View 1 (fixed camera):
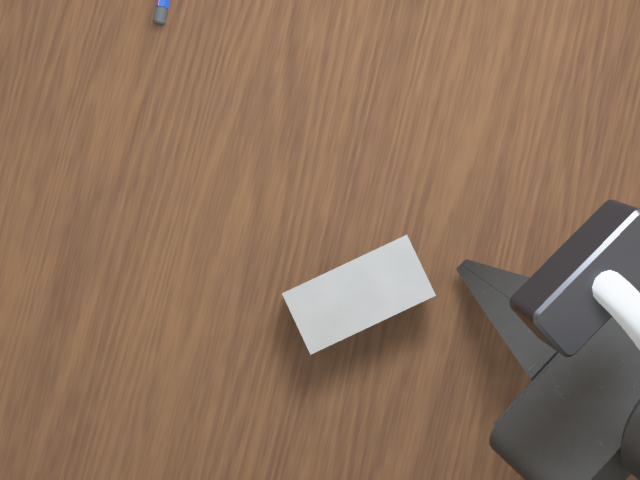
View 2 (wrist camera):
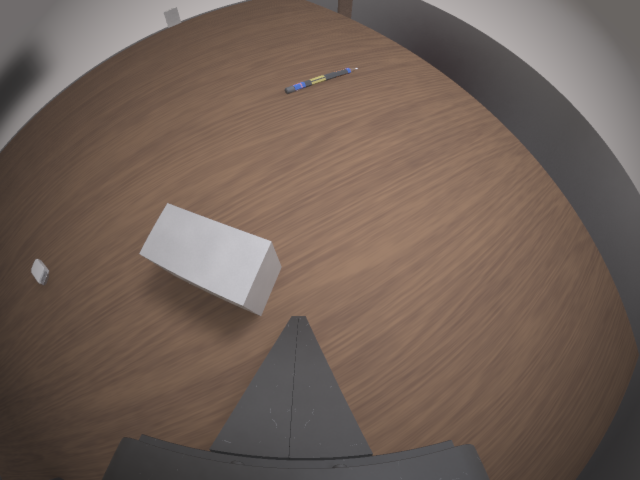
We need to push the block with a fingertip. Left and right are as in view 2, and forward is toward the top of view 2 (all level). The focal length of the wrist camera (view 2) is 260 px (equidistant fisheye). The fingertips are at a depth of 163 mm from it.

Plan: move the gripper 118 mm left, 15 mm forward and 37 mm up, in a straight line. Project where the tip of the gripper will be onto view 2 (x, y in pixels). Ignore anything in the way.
(118, 274)

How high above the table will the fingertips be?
50 mm

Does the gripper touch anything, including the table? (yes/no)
yes
